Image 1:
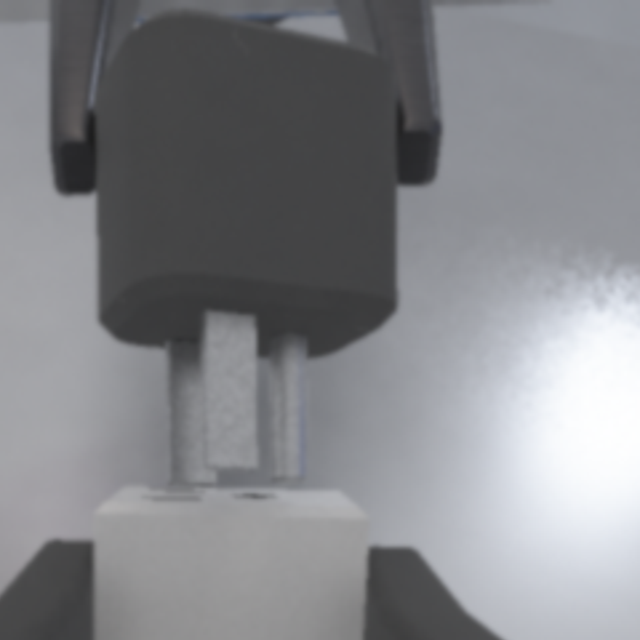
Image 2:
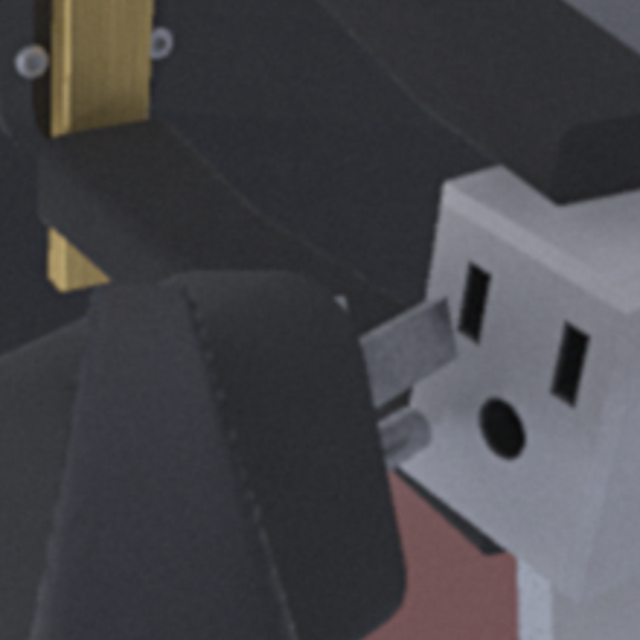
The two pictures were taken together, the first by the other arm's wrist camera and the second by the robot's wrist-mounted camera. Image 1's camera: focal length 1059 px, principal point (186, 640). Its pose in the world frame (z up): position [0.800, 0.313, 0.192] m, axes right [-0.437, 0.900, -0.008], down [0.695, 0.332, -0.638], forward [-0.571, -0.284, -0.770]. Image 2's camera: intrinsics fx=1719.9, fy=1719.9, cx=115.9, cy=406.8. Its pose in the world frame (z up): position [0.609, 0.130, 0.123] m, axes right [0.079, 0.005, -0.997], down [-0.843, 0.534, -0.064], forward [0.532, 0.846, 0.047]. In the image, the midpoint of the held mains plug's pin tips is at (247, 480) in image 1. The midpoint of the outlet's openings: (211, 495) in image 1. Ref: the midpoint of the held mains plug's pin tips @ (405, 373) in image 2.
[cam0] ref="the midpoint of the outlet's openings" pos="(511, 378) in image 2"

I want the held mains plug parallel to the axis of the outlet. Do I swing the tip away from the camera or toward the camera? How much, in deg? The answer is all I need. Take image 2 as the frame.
Toward, 11°
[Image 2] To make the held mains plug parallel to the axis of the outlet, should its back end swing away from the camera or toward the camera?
Away
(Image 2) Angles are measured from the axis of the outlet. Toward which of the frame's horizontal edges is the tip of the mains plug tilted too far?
Toward the top edge
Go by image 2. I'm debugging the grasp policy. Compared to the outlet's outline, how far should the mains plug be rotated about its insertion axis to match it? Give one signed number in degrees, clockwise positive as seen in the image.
23°
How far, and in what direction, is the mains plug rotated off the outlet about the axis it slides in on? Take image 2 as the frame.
23 degrees counterclockwise
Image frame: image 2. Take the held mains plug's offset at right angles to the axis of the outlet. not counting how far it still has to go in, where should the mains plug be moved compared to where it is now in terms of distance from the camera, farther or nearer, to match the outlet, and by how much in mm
nearer, 11 mm
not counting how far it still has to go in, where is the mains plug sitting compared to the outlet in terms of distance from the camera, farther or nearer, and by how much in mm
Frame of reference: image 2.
farther, 11 mm
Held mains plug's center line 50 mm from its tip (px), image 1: (243, 84)
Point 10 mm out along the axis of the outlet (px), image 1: (213, 420)
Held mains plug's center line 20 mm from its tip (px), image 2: (280, 447)
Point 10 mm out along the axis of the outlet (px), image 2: (433, 408)
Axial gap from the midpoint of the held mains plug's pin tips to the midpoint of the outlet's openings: 3 mm
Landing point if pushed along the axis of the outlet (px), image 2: (426, 365)
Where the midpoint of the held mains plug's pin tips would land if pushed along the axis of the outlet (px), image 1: (247, 503)
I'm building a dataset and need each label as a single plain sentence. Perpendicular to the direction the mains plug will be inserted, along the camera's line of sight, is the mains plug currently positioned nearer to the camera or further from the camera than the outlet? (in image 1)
It is positioned nearer to the camera.
